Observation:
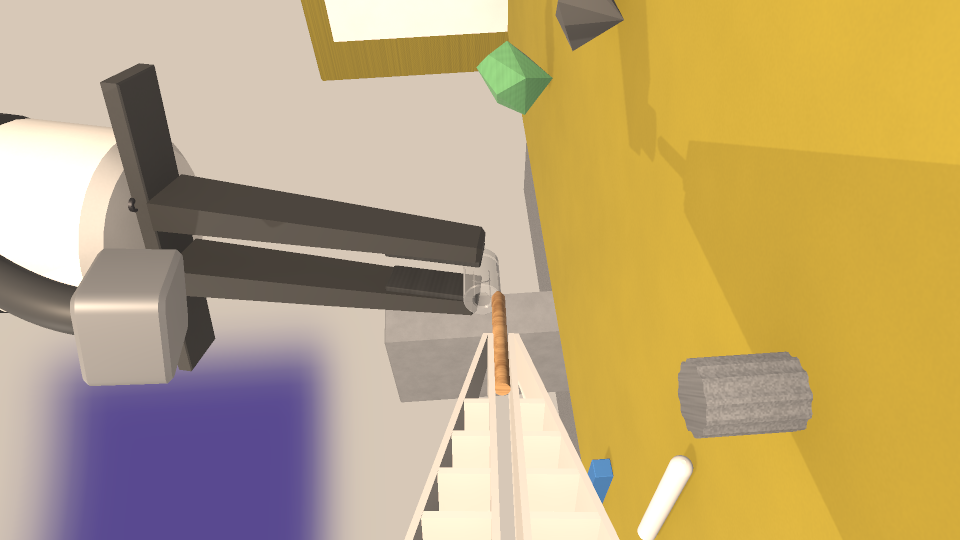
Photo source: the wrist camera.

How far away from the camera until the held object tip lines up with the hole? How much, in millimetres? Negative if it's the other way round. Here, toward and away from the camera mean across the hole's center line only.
+4
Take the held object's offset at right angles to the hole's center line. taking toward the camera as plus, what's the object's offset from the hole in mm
+4 mm
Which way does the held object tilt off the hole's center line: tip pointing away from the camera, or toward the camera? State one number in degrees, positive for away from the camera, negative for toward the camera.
+1
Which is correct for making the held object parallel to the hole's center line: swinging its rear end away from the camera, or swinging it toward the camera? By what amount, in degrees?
Away, 1°
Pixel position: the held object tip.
x=498, y=293
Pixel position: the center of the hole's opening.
x=482, y=300
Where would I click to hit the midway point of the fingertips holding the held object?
x=500, y=349
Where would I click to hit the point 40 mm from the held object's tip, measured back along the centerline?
x=501, y=377
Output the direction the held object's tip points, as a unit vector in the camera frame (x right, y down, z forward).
[0.01, -0.55, 0.83]
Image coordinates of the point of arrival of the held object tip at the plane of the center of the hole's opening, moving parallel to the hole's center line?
x=497, y=290
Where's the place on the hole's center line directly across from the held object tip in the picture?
x=482, y=303
